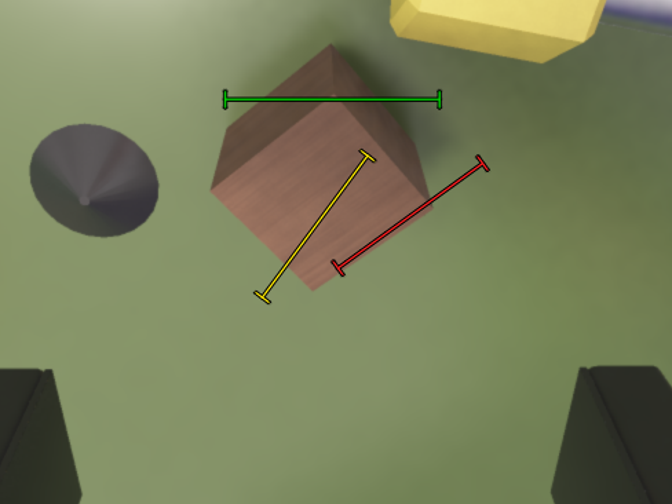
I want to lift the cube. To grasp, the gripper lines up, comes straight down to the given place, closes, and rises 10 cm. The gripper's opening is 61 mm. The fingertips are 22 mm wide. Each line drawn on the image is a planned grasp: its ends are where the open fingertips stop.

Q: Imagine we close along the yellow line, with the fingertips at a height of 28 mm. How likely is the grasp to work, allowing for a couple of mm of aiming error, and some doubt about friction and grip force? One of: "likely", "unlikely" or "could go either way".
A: unlikely
